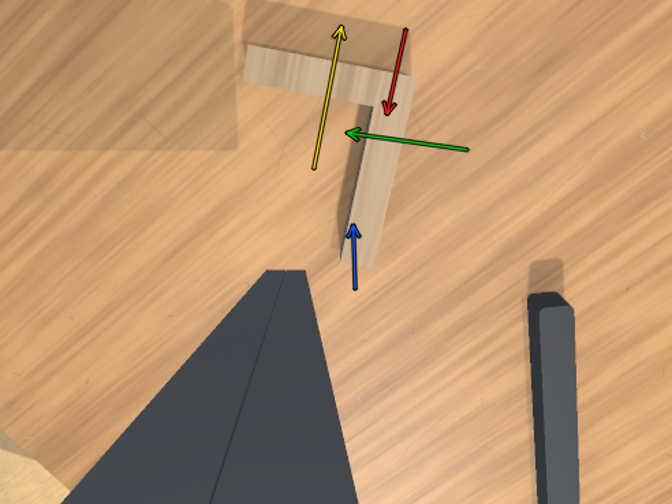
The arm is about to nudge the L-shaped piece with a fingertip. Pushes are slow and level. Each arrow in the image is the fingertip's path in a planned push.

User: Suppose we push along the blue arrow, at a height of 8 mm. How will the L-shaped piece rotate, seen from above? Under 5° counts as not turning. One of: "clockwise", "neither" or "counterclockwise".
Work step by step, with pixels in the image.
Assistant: The push goes from (355, 288) to (353, 225).
In the image, it goes mostly up.
The center of mass is at (351, 133).
The push's line passes through the center of mass.
Pushing up, through the center of mass, slides it with almost no turn.
Answer: neither
